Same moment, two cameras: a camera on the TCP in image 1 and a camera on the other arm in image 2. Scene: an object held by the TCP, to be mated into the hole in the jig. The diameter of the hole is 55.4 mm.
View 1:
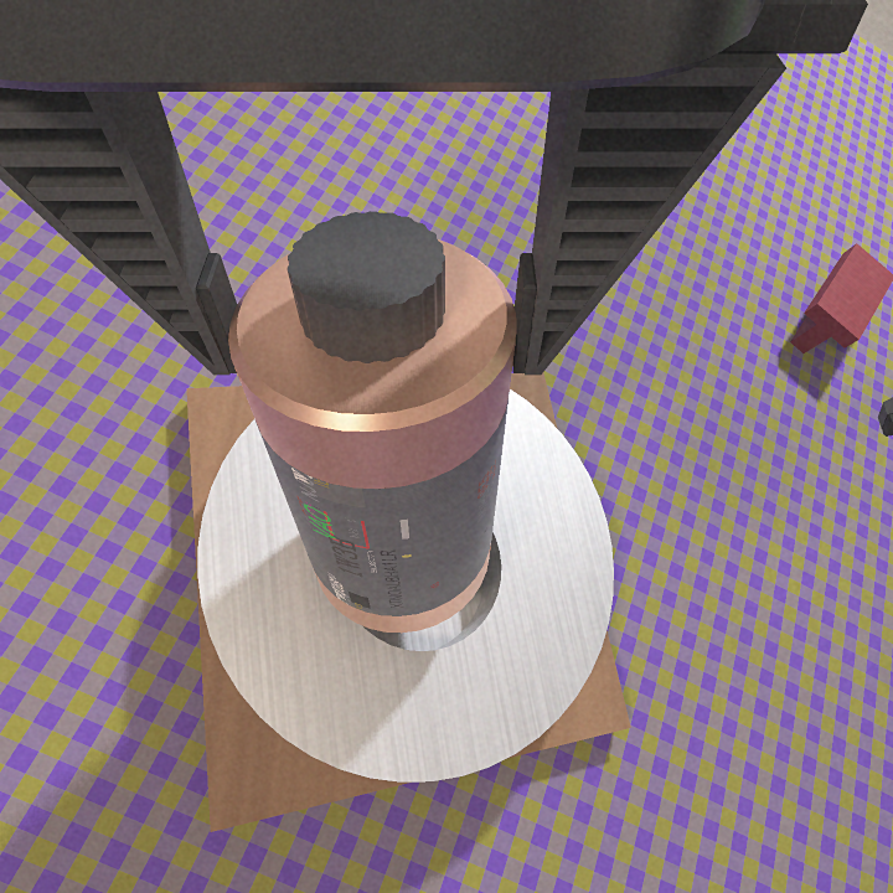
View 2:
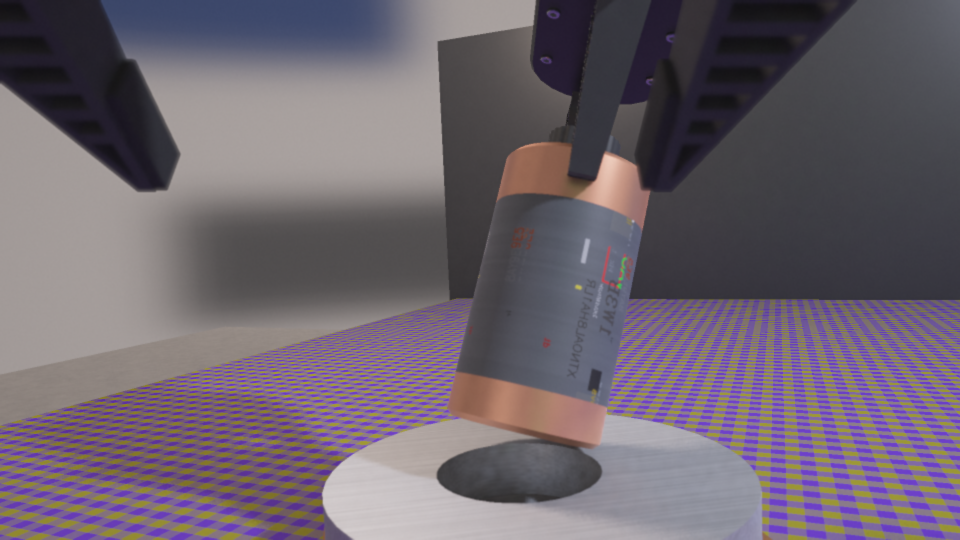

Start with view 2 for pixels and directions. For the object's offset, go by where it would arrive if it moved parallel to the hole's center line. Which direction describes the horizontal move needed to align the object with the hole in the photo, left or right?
Left
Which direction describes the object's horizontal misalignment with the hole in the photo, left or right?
Right
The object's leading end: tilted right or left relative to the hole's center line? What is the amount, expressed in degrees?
Left, 15.1 deg
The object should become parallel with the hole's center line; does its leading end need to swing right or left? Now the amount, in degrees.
Right, 15.1 deg
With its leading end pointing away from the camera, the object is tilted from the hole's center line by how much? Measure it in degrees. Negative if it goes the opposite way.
-15.6
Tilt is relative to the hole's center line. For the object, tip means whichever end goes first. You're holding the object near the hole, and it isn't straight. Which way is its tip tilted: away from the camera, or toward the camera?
toward
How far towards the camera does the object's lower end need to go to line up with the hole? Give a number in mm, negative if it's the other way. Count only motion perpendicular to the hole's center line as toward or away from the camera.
9
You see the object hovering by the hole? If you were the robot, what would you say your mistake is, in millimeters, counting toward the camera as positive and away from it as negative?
-9 mm
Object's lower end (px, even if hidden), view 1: [402, 550]
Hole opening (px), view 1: [421, 562]
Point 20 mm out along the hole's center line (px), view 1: [436, 551]
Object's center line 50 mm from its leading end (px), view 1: [391, 457]
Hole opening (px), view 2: [518, 469]
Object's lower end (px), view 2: [521, 431]
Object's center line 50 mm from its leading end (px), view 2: [551, 293]
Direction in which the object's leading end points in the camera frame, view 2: [-0.23, 0.96, -0.18]
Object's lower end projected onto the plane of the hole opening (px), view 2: [522, 460]
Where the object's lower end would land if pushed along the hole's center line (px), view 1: [396, 556]
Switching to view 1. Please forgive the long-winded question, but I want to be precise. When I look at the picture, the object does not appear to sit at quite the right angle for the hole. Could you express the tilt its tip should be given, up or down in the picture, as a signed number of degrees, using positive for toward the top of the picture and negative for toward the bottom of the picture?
+15.6°
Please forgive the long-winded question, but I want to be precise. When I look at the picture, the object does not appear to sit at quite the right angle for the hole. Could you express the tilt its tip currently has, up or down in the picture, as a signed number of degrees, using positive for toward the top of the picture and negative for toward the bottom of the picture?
-15.6°
